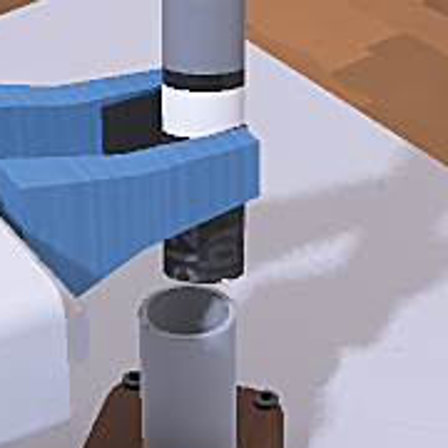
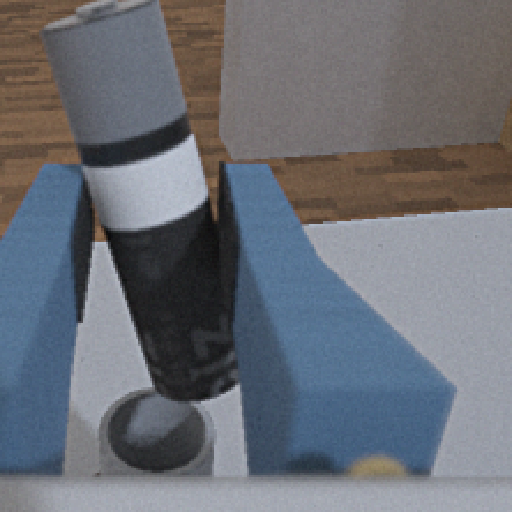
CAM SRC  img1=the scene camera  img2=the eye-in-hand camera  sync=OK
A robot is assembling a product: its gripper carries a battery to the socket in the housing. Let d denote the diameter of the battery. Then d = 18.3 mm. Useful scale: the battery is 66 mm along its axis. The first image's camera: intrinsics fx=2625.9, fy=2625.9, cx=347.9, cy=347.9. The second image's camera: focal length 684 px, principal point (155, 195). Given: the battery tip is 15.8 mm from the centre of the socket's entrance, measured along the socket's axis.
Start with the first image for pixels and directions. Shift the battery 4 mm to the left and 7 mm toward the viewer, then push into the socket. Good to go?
No. That move goes the wrong way. Swing the battery's top 18° toward the viewer, pivoting on its leading end. Shift the battery 4 mm to the left and 7 mm away from the viewer. Then push it straight in.

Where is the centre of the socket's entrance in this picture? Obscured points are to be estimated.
(187, 310)

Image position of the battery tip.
(203, 272)

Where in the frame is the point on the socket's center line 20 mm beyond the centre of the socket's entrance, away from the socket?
(186, 239)

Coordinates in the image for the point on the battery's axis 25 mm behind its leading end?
(203, 164)

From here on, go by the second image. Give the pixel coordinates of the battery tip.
(201, 370)

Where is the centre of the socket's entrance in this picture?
(156, 429)

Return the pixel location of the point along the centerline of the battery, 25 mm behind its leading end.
(166, 249)

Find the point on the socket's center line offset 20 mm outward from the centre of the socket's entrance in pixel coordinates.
(156, 352)

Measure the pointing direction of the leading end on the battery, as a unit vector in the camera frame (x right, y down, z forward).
[0.26, 0.90, 0.35]

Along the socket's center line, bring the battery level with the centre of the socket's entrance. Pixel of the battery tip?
(198, 430)

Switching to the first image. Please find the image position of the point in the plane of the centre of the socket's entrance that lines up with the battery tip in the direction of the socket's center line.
(204, 328)

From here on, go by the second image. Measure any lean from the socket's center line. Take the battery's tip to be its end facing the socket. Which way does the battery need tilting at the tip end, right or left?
Left

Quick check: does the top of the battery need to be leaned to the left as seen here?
No.
